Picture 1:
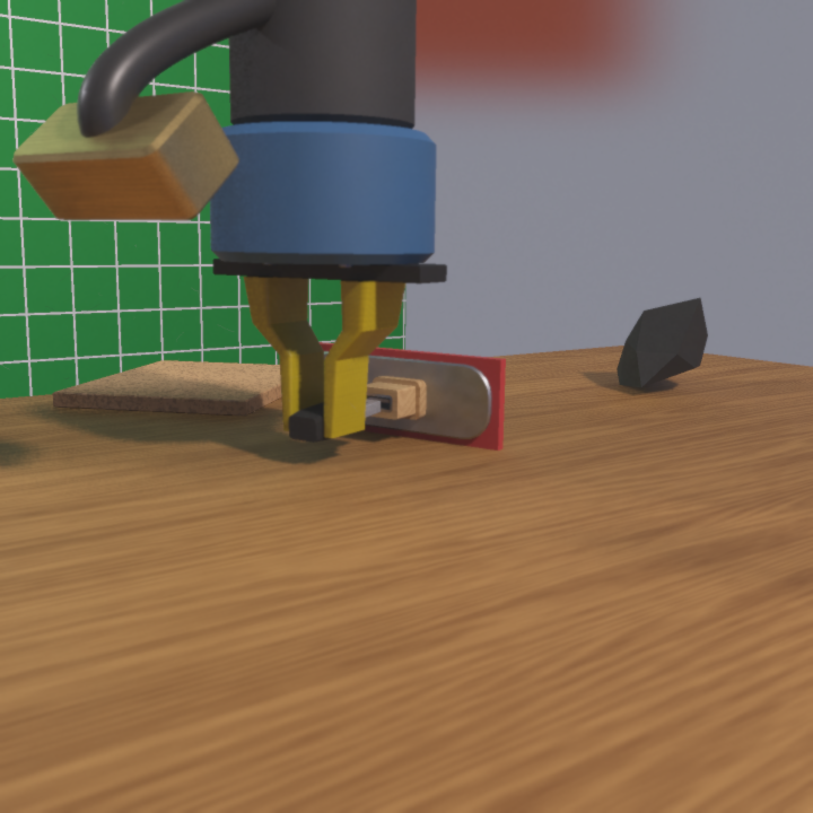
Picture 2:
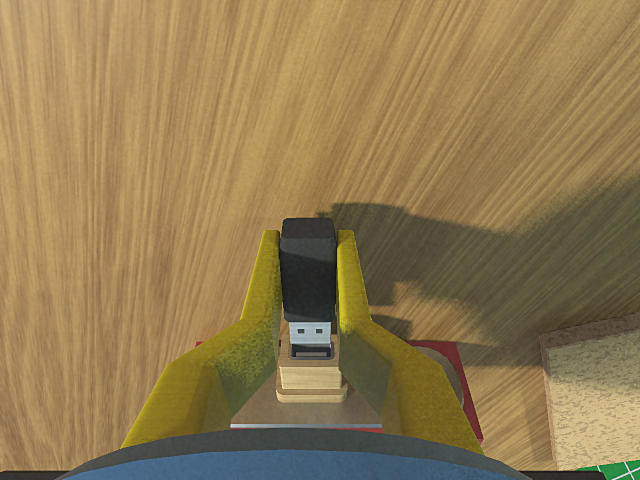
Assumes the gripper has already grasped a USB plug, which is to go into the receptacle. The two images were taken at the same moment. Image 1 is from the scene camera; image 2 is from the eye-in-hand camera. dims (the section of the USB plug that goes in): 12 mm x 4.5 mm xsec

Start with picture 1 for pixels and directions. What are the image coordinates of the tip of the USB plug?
[368, 404]
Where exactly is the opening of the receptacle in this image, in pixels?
[377, 402]
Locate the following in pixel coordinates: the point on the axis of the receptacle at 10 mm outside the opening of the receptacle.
[362, 406]
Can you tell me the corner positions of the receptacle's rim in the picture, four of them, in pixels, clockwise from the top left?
[364, 395], [390, 398], [390, 410], [364, 406]
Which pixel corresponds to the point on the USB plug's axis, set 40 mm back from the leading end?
[303, 428]
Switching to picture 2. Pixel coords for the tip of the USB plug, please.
[310, 338]
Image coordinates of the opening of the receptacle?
[311, 350]
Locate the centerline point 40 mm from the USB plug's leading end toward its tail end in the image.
[307, 230]
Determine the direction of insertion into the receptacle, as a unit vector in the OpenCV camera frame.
[0.00, 0.75, 0.66]
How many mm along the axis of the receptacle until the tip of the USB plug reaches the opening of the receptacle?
6.5 mm
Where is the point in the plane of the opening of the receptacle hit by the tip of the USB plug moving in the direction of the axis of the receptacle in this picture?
[310, 350]
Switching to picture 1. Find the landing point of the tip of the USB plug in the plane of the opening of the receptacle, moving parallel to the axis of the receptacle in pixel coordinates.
[377, 402]
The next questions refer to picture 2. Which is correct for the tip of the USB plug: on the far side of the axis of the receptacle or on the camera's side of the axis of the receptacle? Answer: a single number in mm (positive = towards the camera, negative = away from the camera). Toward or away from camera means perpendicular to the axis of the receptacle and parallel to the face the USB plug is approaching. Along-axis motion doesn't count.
0.1
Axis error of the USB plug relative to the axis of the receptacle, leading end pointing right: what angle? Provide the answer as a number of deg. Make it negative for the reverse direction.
0
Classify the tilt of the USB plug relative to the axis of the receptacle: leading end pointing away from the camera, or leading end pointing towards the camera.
Towards
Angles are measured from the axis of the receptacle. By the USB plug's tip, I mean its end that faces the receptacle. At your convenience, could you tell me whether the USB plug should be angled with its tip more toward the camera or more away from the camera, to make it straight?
Away
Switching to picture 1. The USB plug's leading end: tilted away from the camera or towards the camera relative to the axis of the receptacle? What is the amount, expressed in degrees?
Towards, 1°
